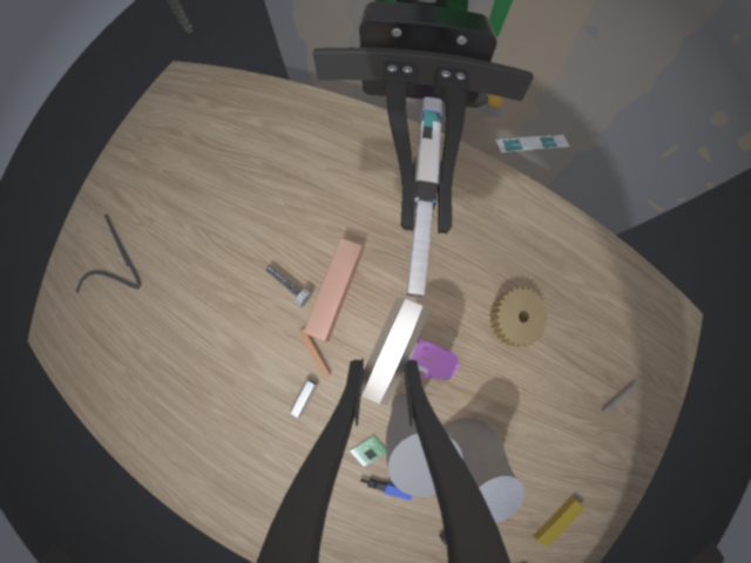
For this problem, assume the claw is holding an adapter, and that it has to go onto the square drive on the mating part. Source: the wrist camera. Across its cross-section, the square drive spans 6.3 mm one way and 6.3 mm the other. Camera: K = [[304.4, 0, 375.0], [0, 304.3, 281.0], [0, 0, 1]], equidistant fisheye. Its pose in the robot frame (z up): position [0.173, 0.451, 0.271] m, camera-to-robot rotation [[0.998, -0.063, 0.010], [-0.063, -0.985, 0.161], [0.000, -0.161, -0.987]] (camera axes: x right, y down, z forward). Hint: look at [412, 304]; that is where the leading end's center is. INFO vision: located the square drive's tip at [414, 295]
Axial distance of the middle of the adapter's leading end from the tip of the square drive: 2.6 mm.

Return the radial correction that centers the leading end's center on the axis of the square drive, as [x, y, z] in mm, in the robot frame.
[0.0, 0.3, 4.4]

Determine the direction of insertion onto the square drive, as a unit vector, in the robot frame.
[0.20, 0.98, -0.07]

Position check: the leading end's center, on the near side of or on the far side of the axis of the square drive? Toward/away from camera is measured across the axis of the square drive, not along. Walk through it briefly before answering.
Leading end at [412, 304], square drive at [414, 295]
Gap along the axis ≈ 2.6 mm
Pushed straight on, it lands at [413, 297]
Its miss has a component of 2.3 px to the far side
Scale that way ≈ 0.53 px/mm
Offset = 2.3 / 0.53 = 4.3 mm
Answer: Far side

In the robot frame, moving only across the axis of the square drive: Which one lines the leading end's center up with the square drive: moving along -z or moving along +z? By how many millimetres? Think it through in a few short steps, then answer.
Move right ≈ 0.4 mm, along [0.97, -0.20, 0.11]
Move to the far side ≈ -4.4 mm, along [0.10, -0.09, -0.99]
z: 0.4 × 0.11 + -4.4 × -0.99 = 4.4 mm
Answer: +z, 4.4 mm

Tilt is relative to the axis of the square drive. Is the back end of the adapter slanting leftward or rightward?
It slants leftward.

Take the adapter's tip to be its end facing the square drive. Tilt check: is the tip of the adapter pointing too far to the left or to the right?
right

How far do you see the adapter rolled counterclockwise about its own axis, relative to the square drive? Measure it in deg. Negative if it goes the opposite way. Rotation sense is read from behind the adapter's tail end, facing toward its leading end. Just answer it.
1
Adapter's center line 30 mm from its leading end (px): [380, 377]
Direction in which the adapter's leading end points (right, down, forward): [0.41, -0.89, 0.20]
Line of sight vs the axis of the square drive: 78°
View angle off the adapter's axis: 80°
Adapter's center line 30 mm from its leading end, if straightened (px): [402, 383]
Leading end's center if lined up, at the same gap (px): [414, 302]
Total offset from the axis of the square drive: 4.4 mm
